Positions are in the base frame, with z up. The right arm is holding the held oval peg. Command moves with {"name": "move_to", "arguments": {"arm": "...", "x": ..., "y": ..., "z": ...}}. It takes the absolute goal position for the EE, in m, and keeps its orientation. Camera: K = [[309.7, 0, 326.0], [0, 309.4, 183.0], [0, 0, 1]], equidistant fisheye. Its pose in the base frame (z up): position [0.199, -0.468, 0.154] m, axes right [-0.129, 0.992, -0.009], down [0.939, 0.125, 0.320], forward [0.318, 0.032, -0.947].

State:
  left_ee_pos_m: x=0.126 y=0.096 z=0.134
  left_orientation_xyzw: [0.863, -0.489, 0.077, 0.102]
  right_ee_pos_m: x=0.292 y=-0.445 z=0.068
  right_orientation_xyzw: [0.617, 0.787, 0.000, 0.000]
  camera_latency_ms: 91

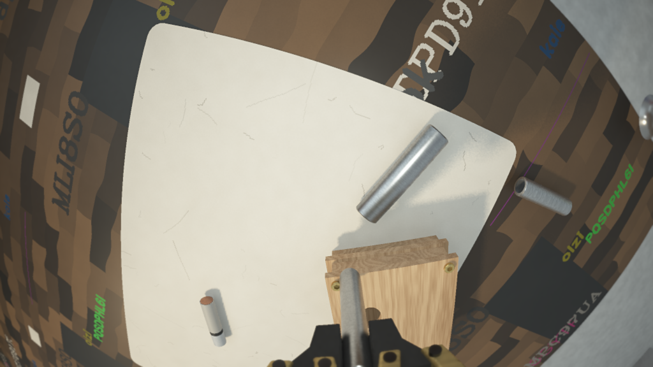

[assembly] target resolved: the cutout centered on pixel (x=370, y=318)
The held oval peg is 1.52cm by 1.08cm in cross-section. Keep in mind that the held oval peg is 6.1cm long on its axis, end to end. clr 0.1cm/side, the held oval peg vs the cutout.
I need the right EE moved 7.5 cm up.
{"name": "move_to", "arguments": {"arm": "right", "x": 0.292, "y": -0.445, "z": 0.143}}
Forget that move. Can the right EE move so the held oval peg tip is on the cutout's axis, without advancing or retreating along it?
{"name": "move_to", "arguments": {"arm": "right", "x": 0.323, "y": -0.427, "z": 0.068}}
